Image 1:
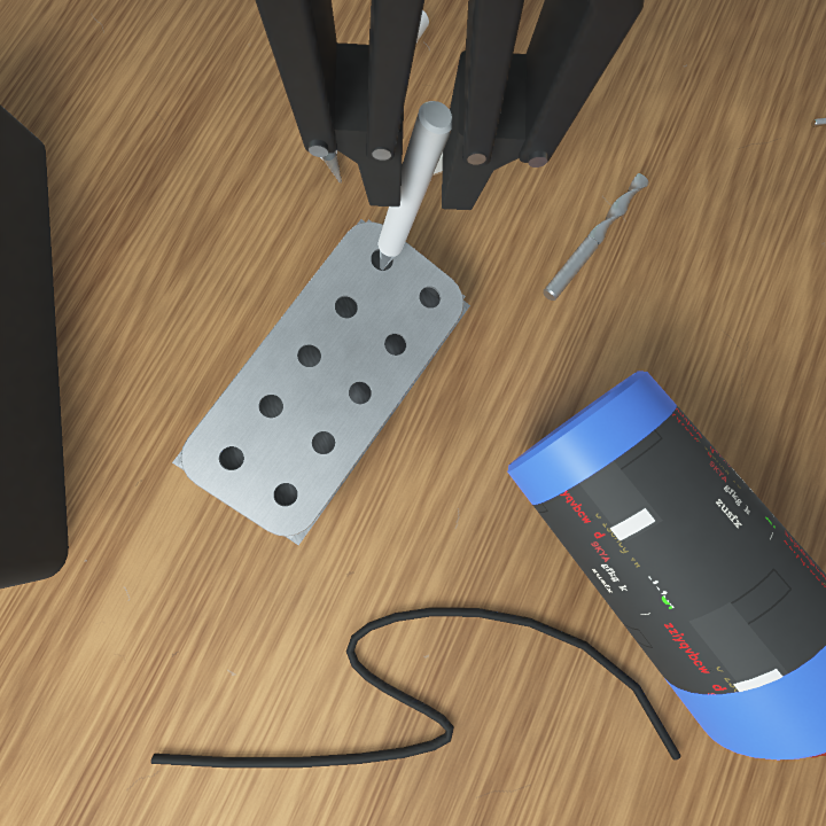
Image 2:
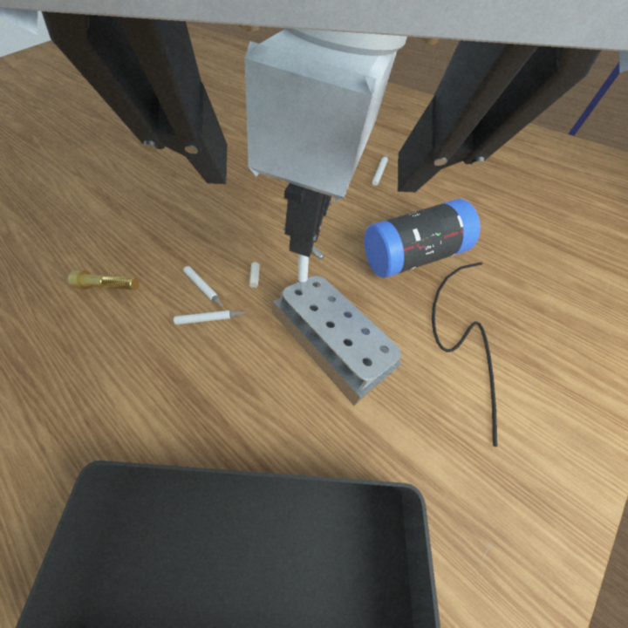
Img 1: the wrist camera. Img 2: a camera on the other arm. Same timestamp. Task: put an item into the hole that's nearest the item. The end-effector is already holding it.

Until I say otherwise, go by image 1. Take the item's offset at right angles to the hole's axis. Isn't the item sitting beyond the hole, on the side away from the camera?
No
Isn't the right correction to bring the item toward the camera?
No
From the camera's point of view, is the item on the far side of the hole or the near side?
The near side
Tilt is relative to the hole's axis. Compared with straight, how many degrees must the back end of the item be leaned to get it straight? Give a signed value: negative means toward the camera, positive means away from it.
-10°
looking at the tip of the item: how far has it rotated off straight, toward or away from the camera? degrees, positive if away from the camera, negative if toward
-10°
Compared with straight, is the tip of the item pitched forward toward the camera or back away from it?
The tip is pitched forward toward the camera.
